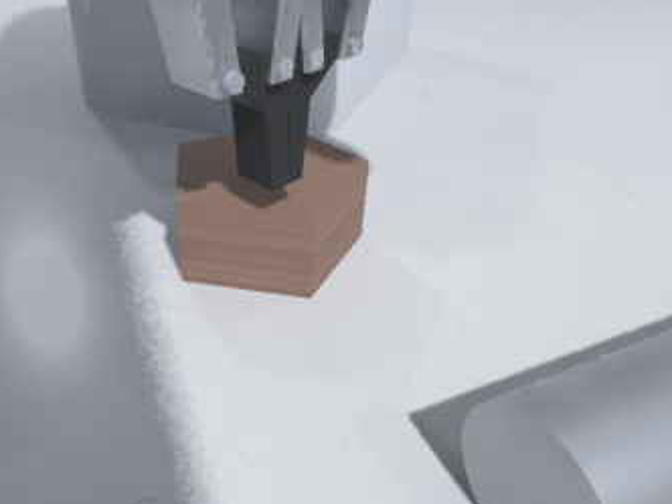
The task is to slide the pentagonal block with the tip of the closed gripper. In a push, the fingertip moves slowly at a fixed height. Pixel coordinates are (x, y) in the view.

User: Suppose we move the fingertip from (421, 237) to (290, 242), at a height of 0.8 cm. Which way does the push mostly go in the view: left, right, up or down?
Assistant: left

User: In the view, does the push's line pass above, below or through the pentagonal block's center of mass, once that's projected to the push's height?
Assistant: Below it

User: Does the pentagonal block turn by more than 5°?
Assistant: Yes.
